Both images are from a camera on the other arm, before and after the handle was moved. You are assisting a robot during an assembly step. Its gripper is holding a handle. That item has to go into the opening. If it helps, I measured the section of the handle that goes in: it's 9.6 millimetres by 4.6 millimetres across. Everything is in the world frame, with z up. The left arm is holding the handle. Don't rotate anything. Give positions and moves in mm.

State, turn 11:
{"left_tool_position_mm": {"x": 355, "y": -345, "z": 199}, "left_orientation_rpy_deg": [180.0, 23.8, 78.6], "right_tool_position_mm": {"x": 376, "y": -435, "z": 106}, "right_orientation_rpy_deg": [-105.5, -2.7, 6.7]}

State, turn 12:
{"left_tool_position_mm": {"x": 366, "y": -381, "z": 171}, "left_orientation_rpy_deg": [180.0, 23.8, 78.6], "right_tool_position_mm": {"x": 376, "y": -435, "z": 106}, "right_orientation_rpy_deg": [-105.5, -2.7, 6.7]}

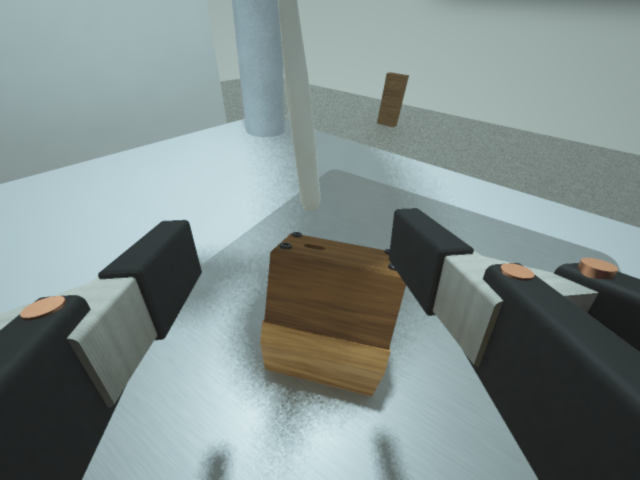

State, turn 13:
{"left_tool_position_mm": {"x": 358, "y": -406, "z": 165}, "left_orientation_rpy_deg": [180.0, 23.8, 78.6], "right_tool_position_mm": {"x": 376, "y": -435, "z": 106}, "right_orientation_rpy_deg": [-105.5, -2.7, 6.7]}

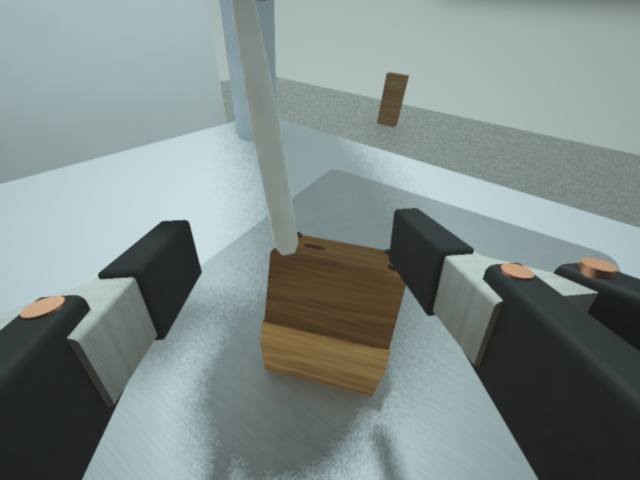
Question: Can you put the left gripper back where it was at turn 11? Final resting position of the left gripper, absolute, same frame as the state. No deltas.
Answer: {"x": 355, "y": -345, "z": 199}
